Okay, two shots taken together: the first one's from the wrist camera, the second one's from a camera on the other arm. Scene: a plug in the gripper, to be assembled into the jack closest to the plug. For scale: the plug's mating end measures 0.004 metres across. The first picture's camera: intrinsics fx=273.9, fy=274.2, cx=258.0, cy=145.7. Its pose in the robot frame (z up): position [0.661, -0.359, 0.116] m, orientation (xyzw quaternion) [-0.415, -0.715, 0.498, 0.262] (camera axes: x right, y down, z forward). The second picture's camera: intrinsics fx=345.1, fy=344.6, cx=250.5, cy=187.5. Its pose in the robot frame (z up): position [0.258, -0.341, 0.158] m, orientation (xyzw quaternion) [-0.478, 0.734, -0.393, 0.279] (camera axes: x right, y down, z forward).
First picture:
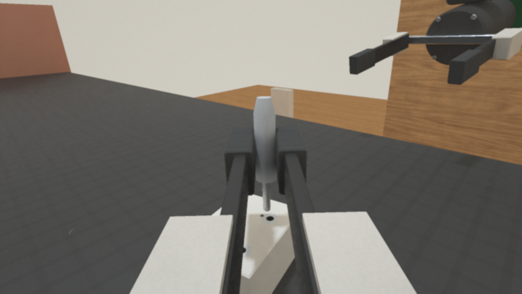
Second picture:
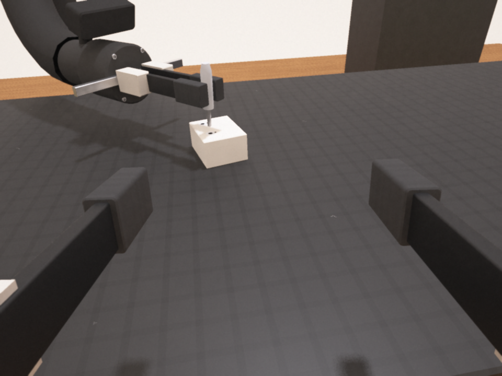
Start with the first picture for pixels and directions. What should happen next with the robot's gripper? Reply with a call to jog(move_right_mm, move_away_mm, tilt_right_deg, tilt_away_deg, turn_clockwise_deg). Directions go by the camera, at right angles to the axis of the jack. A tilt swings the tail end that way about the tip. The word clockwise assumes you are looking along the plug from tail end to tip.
jog(1.5, 1.6, 0, -3, 0)
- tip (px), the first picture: (266, 210)
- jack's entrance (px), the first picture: (270, 218)
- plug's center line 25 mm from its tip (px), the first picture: (265, 165)
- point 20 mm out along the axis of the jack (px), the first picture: (269, 185)
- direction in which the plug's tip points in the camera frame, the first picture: [0.03, 0.95, 0.32]
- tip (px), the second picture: (209, 126)
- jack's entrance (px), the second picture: (210, 133)
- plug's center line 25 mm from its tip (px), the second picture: (207, 100)
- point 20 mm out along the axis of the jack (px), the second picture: (208, 113)
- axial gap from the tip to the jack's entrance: 6.4 mm
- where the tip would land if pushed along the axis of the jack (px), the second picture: (210, 132)
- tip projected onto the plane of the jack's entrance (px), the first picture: (267, 220)
